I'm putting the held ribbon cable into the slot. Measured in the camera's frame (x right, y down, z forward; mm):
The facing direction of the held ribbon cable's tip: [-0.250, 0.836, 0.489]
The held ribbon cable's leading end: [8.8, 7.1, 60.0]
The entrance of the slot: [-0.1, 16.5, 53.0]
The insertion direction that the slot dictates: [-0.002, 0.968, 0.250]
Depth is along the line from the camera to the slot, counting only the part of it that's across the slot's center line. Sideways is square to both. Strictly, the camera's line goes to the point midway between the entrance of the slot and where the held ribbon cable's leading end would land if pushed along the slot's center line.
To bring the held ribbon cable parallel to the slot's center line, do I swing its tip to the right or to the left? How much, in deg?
Right, 16 deg
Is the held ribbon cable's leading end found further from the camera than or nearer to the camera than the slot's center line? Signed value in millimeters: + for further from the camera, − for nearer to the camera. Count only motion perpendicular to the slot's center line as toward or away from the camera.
9.9
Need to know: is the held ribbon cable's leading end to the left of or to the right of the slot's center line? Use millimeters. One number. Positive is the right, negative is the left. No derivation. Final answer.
8.1
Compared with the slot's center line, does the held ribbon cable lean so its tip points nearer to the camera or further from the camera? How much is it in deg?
Further, 15 deg
